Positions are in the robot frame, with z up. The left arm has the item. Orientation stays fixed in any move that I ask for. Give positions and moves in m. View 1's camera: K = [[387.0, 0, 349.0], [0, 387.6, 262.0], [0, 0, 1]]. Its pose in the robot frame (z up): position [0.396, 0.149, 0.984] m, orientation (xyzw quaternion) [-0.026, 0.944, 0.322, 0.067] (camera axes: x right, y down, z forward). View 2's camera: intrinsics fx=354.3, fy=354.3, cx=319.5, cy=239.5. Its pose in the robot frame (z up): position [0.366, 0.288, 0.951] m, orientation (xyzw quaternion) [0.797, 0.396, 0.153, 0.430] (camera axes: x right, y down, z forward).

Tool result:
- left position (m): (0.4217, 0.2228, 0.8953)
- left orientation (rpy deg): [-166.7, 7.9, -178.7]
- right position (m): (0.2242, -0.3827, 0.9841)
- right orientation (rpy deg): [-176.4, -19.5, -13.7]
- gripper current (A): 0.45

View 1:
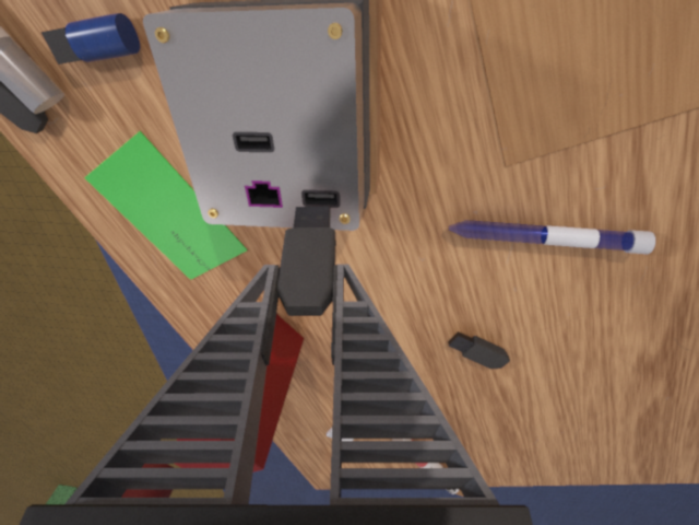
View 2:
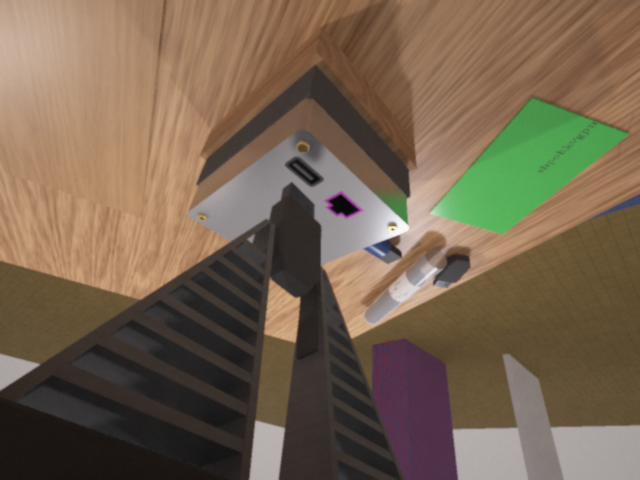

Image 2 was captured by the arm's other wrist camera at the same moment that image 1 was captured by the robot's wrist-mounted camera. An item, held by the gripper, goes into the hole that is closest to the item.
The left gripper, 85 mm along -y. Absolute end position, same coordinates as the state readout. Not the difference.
(0.4217, 0.1378, 0.8953)
